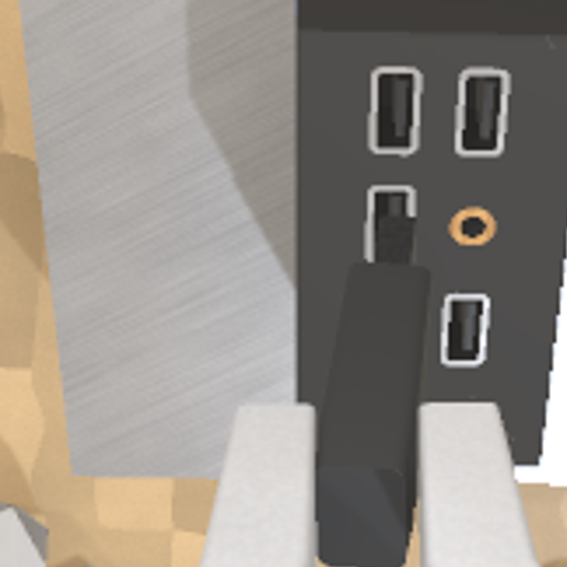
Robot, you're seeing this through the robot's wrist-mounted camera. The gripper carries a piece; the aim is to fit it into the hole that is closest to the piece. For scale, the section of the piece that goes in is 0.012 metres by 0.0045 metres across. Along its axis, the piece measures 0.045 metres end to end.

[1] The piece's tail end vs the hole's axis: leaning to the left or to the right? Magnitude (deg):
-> 6° left
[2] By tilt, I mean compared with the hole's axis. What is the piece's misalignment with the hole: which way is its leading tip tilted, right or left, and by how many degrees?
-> Right, 6 degrees
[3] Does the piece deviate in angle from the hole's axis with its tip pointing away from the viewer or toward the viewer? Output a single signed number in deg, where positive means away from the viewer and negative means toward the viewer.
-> 0
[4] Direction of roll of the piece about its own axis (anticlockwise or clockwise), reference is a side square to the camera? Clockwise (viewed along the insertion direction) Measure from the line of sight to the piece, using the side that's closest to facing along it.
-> anticlockwise
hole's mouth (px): x=395, y=111
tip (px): x=397, y=253
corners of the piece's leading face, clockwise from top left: x=379, y=213, x=416, y=215, x=415, y=293, x=380, y=291
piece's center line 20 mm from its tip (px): x=383, y=358
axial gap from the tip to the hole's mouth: 33.5 mm
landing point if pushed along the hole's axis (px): x=392, y=115
